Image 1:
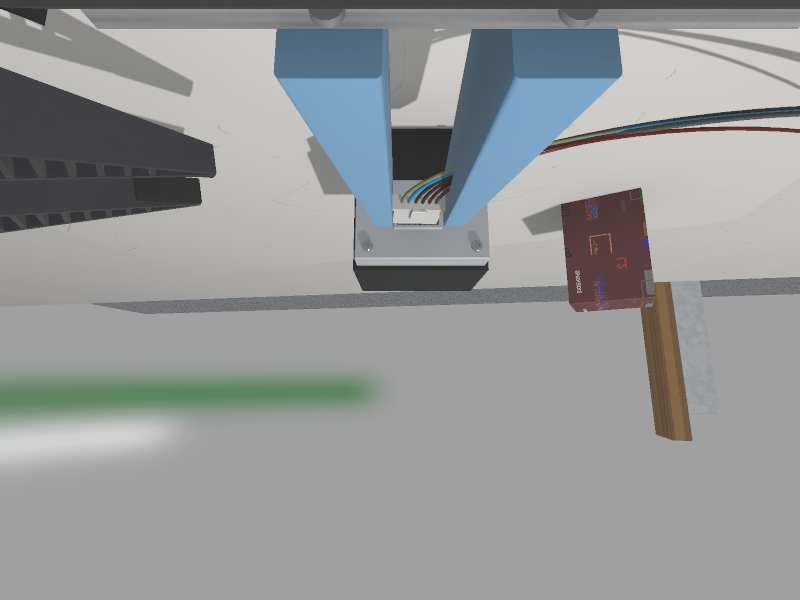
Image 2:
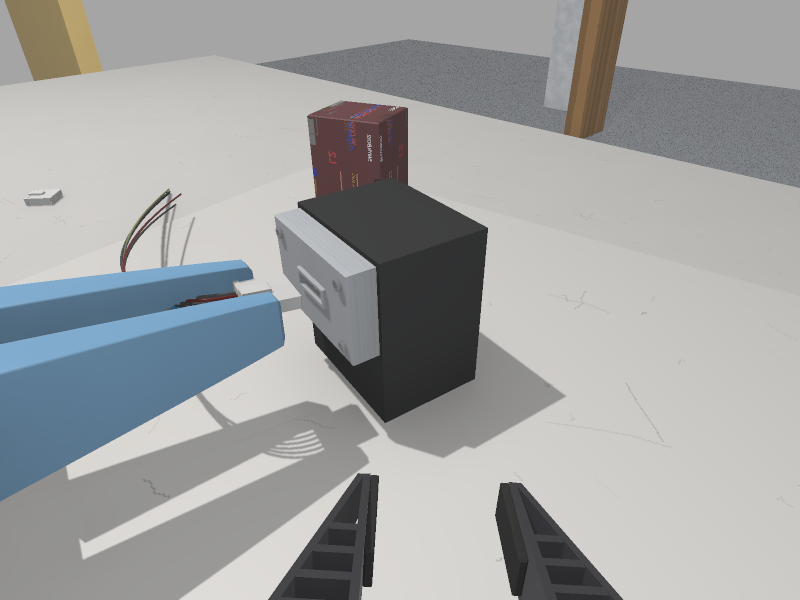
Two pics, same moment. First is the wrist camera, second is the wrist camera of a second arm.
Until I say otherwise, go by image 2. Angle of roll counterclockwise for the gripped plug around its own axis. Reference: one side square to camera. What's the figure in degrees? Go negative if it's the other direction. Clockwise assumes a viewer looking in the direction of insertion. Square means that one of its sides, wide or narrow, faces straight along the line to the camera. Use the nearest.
-31

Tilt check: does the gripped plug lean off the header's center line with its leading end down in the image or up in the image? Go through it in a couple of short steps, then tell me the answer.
Leading end at (292, 290)
10 mm back along its center line: (265, 295)
If it were straight, that would be at (266, 298)
The difference has a component of 3.3 px up in the image
At about 2.88 px/mm, that's 3.3 / 2.88 = 1.1 mm
Its tail end leans asin(1.1 / 10) = 6° that way, so its leading end points down in the image
Final answer: Down

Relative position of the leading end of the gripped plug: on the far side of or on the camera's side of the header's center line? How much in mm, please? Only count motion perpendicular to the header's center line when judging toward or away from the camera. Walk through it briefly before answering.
Image 2: leading end at (292, 290), header at (309, 287)
Image 1: leading end at (414, 217), header at (417, 219)
Let g be the gap along the axis, d the offset away from image 2's camera, and s the offset downward in image 2
s ≈ -1.1 mm
In image 2 it looks 5.9 mm out along the axis: 0.95 g + 0.32 d = 5.9
In image 1 it looks -1.6 mm across the axis (right is positive): 0.76 d - 0.65 s = -1.6
Solving: g = 7.2 mm, d = -3.0 mm
Final answer: 3.0 mm to the camera's side

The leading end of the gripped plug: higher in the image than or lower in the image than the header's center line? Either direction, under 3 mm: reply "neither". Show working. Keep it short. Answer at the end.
Leading end at (292, 290), header at (309, 287)
Gap along the axis ≈ 7.2 mm
Pushed straight in, it lands at (311, 284)
Its miss has a component of 2.9 px up in the image
Scale that way ≈ 2.74 px/mm
Offset = 2.9 / 2.74 = 1.1 mm
Final answer: neither
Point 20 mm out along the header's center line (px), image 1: (420, 198)
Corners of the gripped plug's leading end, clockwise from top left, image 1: (392, 211), (435, 212), (435, 224), (392, 223)
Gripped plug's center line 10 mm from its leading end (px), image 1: (416, 210)
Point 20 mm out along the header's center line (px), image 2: (258, 304)
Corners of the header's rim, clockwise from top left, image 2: (298, 271), (320, 292), (321, 304), (300, 283)
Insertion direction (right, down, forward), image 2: [0.84, -0.32, 0.44]
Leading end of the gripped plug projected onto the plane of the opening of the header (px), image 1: (413, 224)
